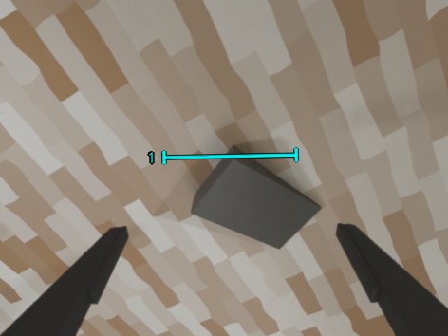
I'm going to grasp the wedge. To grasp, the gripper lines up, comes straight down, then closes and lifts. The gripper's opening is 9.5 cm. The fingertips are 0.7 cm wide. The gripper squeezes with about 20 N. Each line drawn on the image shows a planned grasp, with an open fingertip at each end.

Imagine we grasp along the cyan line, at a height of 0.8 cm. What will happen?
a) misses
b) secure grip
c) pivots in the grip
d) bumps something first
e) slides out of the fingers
e
